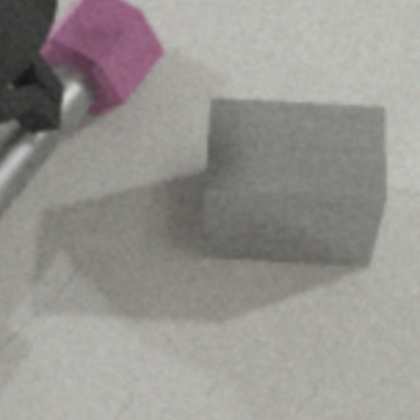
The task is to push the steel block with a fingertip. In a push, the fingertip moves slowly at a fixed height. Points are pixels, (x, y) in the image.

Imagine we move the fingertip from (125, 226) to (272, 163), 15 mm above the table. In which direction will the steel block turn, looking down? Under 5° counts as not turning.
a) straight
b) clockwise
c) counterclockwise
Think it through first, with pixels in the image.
In the image, it goes mostly right.
The center of mass is at (291, 184). Projected to the push's height, it's at (288, 200).
The push's line passes above the center of mass.
Pushing right, above the center of mass, turns it clockwise.
Answer: b
